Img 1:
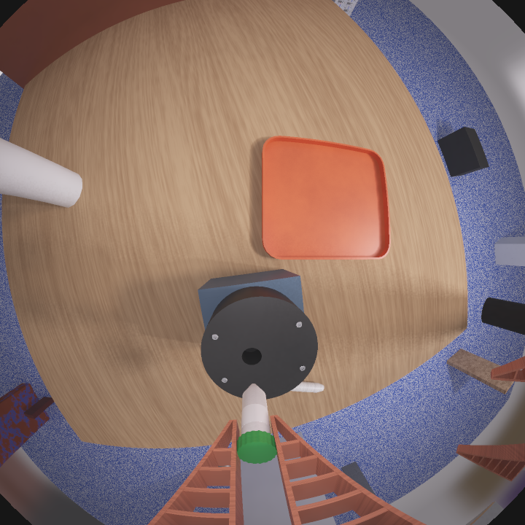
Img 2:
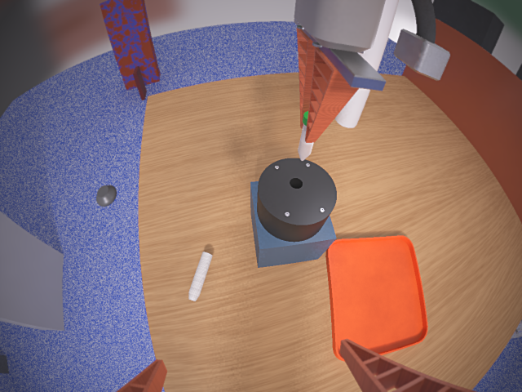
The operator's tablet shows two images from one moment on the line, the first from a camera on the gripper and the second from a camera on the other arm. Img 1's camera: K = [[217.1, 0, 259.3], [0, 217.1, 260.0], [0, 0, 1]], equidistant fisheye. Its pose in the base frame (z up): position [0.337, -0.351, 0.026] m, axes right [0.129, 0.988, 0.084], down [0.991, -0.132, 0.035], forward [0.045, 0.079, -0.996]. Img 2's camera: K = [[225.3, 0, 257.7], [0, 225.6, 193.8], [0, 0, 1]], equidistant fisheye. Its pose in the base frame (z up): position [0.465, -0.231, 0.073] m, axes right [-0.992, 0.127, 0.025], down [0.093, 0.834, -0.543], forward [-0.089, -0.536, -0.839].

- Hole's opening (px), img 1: [251, 356]
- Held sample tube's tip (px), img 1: [253, 385]
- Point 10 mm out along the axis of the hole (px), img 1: [252, 363]
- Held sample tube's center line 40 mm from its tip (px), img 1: [256, 440]
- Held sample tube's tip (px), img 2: [302, 159]
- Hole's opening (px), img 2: [296, 183]
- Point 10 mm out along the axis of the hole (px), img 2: [297, 177]
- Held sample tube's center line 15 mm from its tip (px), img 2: [305, 147]
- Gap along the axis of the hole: 34 mm
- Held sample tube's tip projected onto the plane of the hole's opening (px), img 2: [296, 182]
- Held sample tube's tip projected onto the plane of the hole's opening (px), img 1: [250, 356]
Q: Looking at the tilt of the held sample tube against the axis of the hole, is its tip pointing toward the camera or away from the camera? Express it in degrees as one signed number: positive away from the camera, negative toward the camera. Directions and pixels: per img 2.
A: -2
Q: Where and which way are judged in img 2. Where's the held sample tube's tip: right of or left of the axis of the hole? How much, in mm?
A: 0 mm
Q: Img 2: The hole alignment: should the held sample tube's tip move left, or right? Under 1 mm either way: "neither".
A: neither
